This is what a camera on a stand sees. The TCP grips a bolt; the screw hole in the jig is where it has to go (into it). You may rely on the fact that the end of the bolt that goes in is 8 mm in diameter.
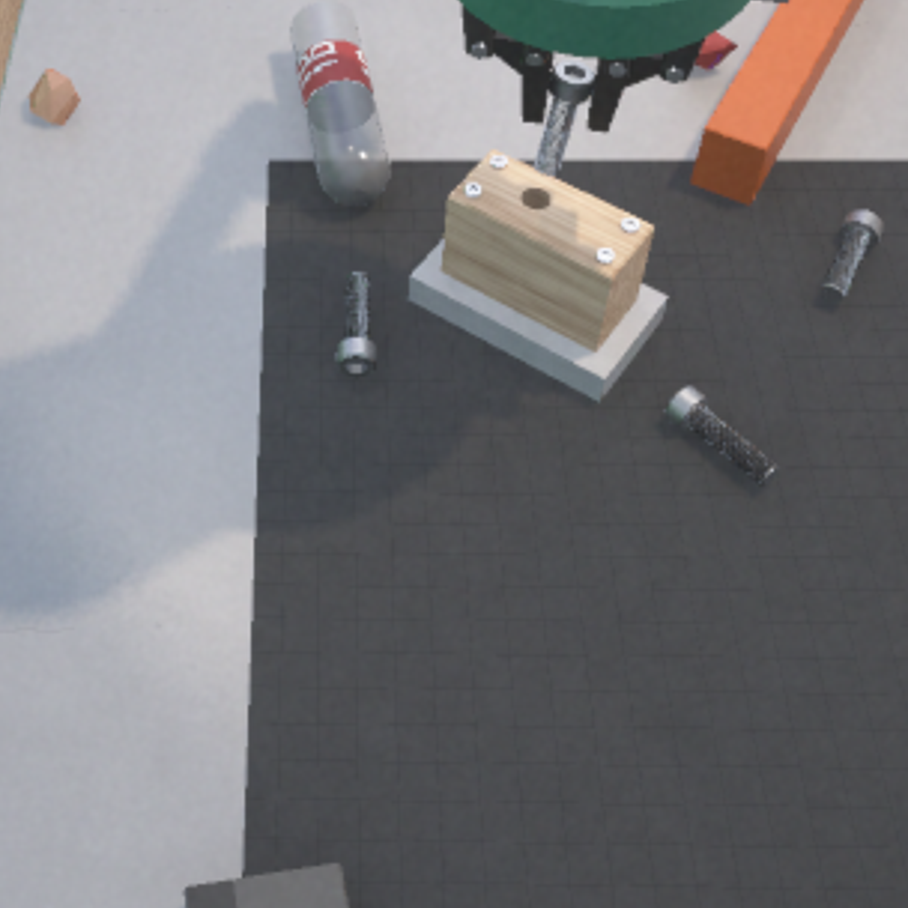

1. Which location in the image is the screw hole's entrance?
x=536, y=198
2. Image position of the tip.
x=546, y=167
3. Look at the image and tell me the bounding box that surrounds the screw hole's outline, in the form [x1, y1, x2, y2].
[520, 187, 551, 209]
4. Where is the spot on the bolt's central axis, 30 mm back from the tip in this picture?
x=570, y=88
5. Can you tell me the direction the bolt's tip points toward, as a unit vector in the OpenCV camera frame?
[-0.10, 0.69, 0.71]
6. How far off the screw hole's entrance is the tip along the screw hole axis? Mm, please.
9.7 mm
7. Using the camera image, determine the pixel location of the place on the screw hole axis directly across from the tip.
x=539, y=176
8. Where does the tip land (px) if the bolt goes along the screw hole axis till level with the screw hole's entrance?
x=542, y=190
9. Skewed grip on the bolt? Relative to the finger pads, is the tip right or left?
left
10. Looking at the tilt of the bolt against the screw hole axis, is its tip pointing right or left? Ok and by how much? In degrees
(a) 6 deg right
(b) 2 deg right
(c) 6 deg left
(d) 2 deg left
c
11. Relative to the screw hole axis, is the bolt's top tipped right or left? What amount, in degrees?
right, 6 deg
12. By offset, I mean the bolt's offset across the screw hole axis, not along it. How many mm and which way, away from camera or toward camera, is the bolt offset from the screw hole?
3.9 mm away from the camera.
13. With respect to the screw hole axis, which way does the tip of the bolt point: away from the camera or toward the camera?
toward
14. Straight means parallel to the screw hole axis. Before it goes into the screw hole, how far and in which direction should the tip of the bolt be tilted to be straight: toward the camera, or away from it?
6° away from the camera
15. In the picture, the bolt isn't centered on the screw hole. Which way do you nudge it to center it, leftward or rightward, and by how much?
Leftward, 1.6 mm
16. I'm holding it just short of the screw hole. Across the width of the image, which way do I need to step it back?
To the left.
